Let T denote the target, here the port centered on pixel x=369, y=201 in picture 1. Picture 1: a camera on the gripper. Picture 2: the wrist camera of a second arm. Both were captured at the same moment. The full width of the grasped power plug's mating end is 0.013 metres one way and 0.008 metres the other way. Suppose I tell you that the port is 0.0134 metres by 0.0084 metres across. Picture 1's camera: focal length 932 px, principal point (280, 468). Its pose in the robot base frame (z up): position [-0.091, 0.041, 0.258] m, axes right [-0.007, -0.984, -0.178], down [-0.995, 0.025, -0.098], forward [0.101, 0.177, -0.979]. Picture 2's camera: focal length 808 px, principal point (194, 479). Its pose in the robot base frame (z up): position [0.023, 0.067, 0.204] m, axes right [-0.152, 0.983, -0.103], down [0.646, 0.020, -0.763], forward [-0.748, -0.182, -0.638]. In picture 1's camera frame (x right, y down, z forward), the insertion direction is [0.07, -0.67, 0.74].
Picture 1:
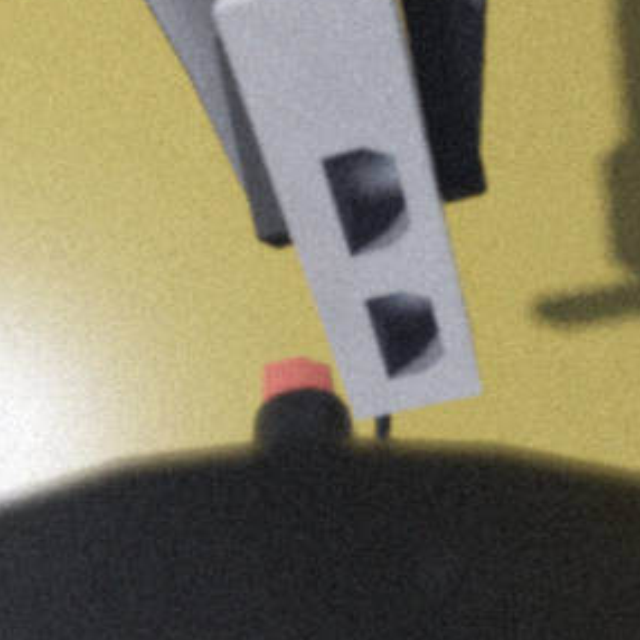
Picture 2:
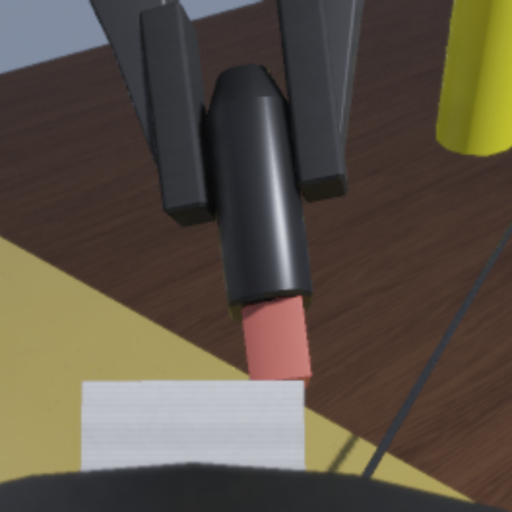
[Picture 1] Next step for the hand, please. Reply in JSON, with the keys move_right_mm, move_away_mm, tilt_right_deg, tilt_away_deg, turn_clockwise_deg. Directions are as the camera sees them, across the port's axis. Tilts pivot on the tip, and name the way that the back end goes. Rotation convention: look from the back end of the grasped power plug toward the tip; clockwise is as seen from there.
{"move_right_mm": 6.8, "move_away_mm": -22.3, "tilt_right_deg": -4, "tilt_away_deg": 9, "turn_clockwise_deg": -6}

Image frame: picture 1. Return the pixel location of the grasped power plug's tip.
(305, 401)

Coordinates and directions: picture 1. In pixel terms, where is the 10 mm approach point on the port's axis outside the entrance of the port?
(369, 241)

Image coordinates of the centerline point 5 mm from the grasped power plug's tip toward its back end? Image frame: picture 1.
(306, 421)

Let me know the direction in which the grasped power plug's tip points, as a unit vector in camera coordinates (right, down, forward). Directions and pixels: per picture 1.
[-0.01, -0.55, 0.84]

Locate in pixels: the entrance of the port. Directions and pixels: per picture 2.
(181, 438)

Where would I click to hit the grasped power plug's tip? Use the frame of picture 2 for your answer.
(280, 387)

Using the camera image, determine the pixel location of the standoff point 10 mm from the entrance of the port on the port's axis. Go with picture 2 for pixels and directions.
(181, 353)

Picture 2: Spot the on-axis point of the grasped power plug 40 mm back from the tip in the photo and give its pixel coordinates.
(245, 103)

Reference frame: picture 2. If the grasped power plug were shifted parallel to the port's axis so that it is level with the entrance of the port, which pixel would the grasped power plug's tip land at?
(281, 463)

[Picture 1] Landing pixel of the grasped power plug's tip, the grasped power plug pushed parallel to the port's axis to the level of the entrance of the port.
(309, 352)
